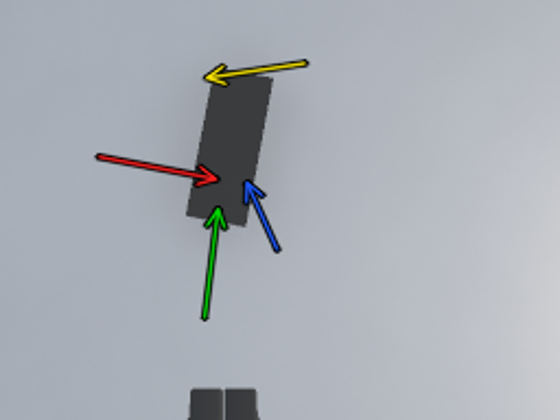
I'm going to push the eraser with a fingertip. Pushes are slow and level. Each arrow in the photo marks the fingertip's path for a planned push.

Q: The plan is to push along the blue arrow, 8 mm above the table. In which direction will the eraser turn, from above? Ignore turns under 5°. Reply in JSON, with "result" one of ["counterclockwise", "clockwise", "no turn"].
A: {"result": "clockwise"}
